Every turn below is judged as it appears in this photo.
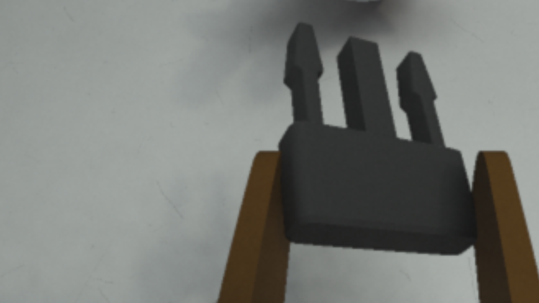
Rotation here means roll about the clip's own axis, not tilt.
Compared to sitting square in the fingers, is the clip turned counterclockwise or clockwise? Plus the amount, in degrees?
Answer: clockwise, 28.4°
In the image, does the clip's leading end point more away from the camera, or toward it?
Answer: away
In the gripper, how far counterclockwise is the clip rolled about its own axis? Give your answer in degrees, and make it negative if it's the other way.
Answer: -28.4
